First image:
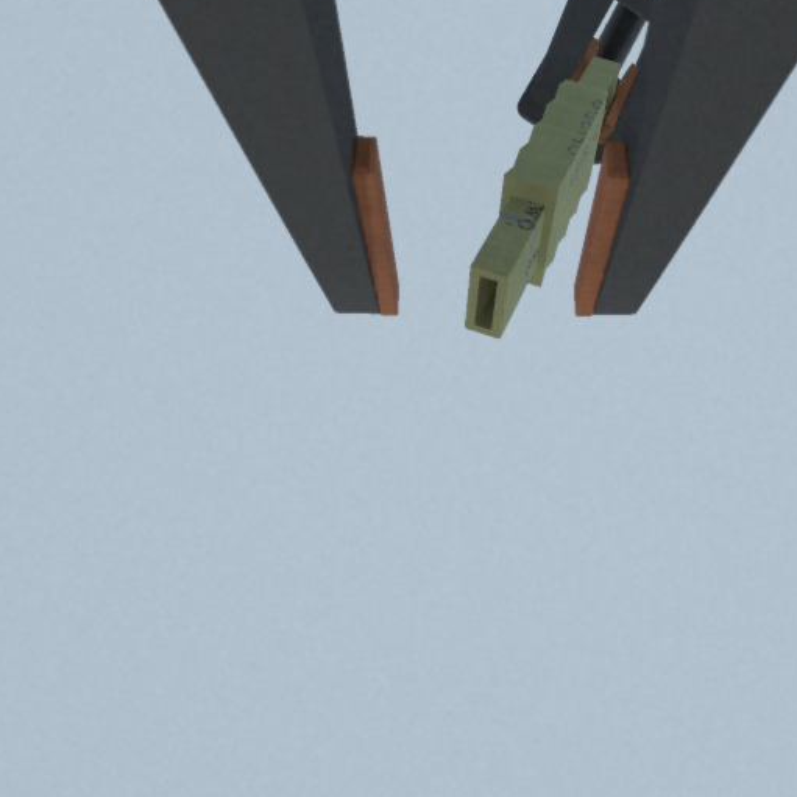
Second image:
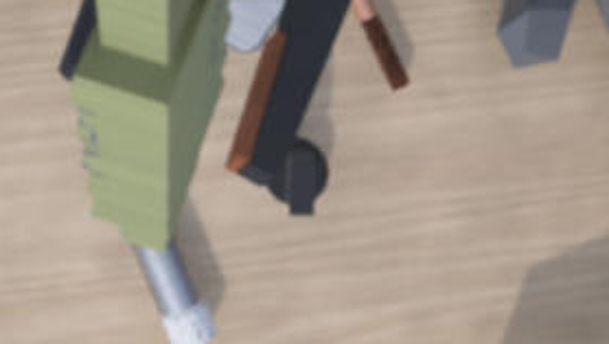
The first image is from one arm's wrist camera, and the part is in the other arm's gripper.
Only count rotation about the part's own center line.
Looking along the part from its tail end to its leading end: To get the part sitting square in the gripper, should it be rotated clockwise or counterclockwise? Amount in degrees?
Counterclockwise, 20°

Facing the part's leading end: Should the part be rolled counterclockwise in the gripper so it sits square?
No

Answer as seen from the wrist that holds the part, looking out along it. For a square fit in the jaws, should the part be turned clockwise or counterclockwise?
Counterclockwise
